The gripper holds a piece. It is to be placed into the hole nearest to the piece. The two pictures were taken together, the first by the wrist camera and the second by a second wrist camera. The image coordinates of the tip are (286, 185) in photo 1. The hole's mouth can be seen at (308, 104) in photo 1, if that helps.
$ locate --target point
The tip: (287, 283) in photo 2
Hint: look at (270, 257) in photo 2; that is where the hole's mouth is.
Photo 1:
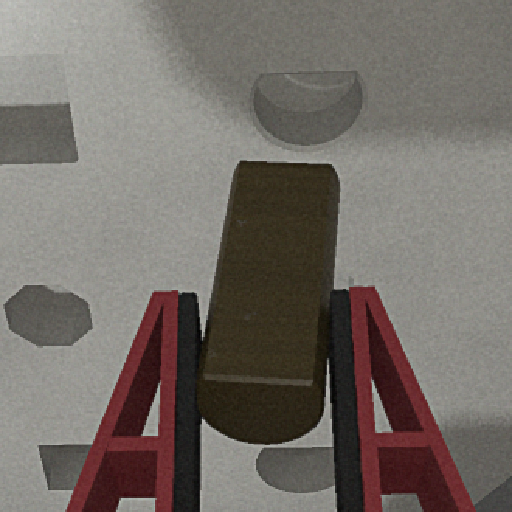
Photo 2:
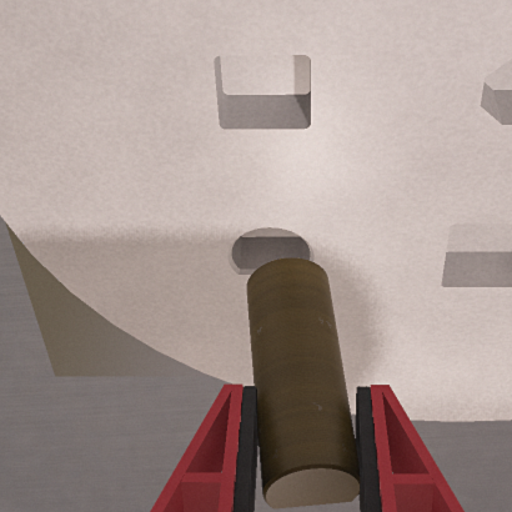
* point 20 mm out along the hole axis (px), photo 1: (315, 206)
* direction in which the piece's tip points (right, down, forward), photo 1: [0.12, -0.70, 0.70]
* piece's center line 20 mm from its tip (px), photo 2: (300, 392)
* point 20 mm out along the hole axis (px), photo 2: (267, 355)
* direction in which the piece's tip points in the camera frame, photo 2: [-0.08, -0.66, 0.74]
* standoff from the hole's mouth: 9.8 mm
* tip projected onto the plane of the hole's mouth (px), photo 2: (288, 237)
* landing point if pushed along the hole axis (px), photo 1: (283, 137)

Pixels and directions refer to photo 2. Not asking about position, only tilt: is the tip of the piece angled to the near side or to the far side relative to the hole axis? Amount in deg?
0°

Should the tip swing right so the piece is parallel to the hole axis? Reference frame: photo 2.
yes

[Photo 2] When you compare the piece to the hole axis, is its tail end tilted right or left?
right

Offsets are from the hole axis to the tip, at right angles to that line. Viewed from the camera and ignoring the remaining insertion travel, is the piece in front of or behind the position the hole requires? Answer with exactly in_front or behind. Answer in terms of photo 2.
in_front

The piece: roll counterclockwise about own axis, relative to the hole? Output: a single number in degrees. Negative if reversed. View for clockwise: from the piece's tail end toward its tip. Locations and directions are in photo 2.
0
